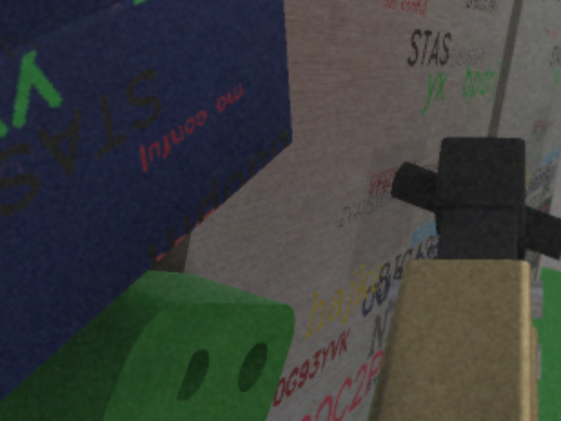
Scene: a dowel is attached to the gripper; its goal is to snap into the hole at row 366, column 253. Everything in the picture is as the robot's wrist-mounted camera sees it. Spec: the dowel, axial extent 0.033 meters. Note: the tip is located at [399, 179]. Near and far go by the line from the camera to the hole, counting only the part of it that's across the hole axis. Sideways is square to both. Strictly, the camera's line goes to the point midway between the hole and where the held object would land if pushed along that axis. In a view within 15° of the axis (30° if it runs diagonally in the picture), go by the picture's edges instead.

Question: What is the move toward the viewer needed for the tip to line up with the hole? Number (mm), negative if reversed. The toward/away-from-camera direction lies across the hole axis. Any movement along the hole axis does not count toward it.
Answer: 18.8
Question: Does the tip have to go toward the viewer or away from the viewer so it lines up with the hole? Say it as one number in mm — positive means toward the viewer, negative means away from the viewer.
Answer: 18.8
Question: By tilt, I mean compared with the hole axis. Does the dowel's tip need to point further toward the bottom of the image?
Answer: Yes
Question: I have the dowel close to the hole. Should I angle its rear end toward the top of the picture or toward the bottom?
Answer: Top
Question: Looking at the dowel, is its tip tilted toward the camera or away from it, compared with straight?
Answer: toward
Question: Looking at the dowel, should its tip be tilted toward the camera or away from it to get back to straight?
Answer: away
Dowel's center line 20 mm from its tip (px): [497, 215]
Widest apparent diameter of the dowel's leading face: 38 px
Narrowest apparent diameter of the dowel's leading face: 11 px
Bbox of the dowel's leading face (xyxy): [390, 161, 408, 197]
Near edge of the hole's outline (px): [241, 366]
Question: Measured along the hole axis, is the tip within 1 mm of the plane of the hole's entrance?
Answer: No
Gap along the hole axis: 6.0 mm
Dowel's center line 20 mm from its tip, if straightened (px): [499, 205]
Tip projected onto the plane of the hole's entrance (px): [371, 171]
